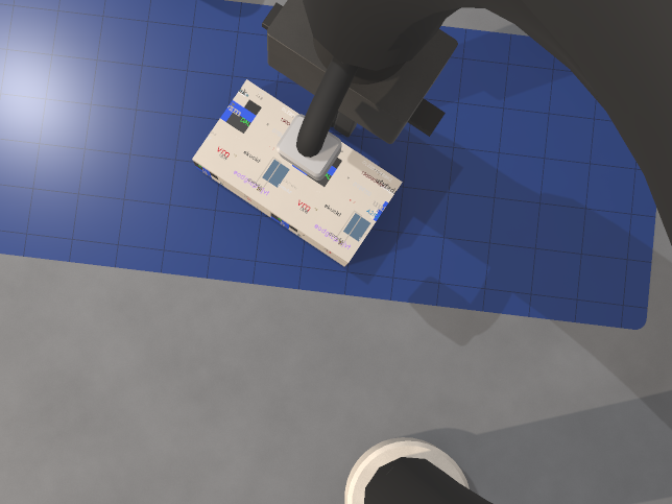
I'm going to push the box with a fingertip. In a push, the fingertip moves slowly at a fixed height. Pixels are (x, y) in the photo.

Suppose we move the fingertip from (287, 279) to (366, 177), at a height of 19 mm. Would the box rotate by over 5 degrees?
Yes

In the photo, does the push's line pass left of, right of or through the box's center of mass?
Right of it

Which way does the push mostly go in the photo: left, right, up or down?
up
